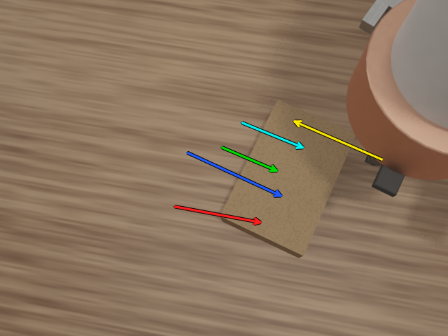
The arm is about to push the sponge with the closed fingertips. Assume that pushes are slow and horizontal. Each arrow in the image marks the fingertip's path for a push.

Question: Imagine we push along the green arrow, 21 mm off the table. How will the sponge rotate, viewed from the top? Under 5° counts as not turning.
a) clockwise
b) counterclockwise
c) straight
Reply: c
